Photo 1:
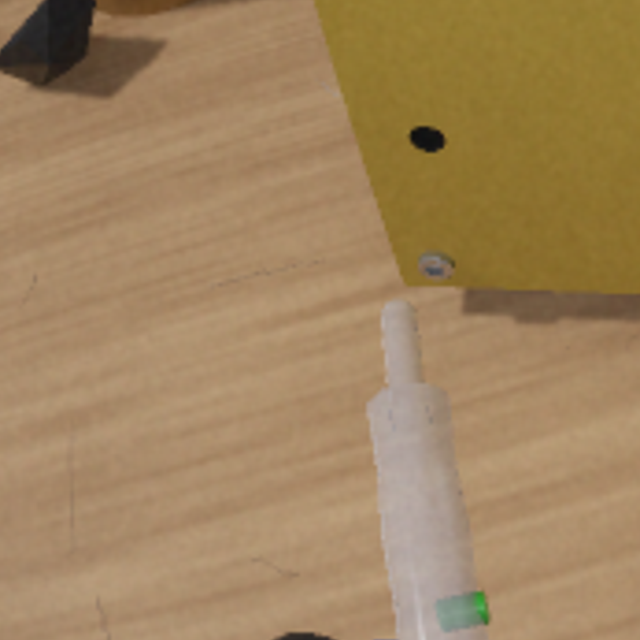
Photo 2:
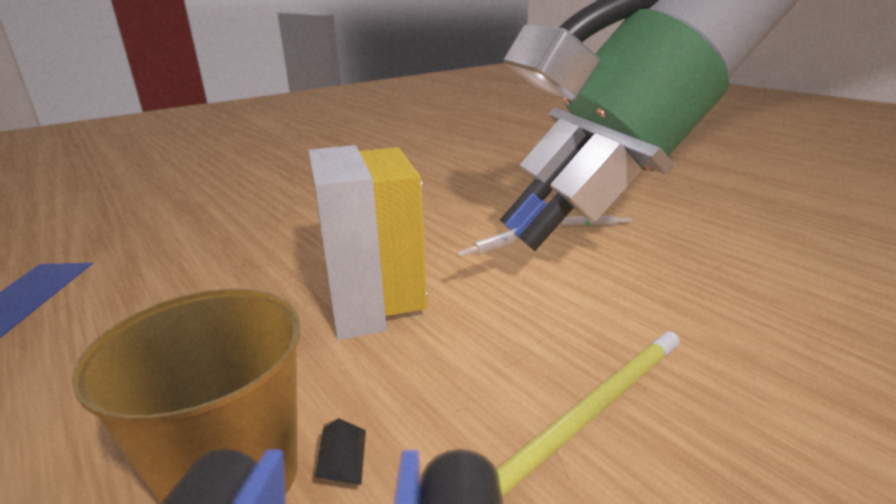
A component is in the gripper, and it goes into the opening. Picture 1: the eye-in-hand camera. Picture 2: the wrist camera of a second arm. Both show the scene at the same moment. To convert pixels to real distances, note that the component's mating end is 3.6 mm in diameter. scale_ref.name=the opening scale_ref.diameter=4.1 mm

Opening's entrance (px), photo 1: x=427, y=139
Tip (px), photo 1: x=397, y=307
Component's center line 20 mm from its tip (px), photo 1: x=419, y=487
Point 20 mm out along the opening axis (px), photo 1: x=389, y=290
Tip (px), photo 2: x=457, y=255
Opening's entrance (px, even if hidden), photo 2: x=421, y=254
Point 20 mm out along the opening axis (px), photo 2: x=458, y=248
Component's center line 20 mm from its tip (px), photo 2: x=488, y=244
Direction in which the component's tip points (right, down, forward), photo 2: [-0.84, 0.27, -0.46]
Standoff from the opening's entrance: 19.5 mm
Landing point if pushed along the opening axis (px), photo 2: x=421, y=260
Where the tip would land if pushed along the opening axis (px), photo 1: x=432, y=161
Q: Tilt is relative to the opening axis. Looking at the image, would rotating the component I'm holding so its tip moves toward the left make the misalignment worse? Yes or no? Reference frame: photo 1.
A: Yes
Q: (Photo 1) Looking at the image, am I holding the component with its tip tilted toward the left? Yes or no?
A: Yes
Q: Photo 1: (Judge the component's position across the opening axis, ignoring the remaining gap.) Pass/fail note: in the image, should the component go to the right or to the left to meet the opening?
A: To the left
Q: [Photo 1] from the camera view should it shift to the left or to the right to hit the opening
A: to the left
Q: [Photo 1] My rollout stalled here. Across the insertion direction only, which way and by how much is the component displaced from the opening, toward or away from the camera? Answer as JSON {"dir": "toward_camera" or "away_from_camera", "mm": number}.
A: {"dir": "away_from_camera", "mm": 3.4}
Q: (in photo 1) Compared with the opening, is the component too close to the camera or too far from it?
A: Too far
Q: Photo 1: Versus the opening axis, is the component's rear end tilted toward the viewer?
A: Yes
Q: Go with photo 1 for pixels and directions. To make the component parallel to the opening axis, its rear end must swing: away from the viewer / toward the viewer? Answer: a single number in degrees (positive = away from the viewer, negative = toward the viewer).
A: 6
